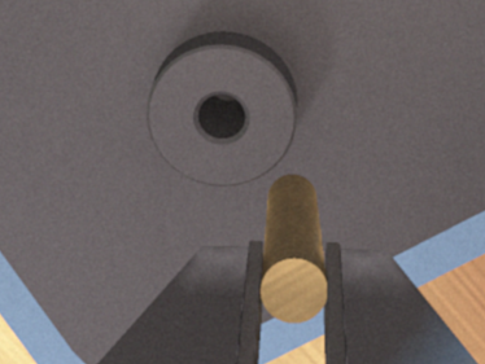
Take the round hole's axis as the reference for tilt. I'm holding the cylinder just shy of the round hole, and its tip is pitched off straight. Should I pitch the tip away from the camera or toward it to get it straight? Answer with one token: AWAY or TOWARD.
TOWARD

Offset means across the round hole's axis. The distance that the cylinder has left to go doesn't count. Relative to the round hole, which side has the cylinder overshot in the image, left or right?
Right

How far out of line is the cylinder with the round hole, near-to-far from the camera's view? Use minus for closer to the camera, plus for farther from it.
+3.6 mm
